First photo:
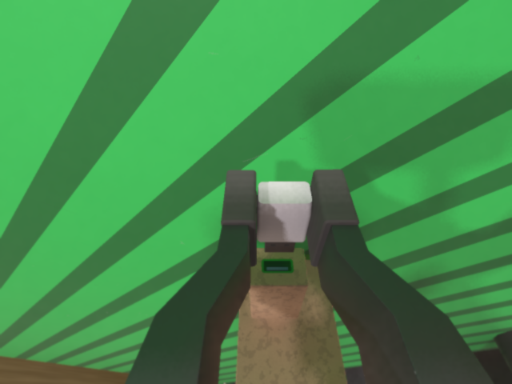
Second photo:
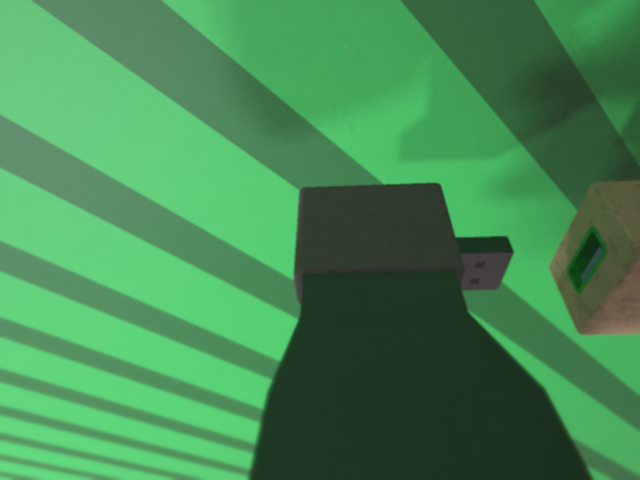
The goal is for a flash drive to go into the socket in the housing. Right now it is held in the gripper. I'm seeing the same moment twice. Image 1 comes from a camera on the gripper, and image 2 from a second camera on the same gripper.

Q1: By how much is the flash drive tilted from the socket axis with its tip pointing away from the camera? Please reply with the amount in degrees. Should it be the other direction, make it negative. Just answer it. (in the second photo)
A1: 0
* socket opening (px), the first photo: (277, 265)
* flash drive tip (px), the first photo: (278, 247)
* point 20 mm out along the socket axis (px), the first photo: (279, 242)
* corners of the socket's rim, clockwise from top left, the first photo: (263, 260), (290, 260), (291, 271), (263, 271)
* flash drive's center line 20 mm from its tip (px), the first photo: (281, 218)
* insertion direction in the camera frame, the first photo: [0.02, 0.68, 0.73]
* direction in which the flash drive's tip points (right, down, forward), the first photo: [0.02, 0.68, 0.73]
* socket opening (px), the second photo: (585, 261)
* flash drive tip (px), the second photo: (503, 263)
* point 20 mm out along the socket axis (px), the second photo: (482, 264)
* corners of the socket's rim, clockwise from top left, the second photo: (592, 230), (604, 250), (578, 290), (568, 271)
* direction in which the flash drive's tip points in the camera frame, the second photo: [1.00, -0.03, -0.05]
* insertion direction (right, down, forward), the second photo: [1.00, -0.03, -0.06]
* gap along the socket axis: 16 mm
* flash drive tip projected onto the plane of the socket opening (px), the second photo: (584, 261)
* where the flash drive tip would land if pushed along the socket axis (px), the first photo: (277, 265)

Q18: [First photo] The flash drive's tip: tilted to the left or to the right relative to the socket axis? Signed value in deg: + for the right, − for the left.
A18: 0
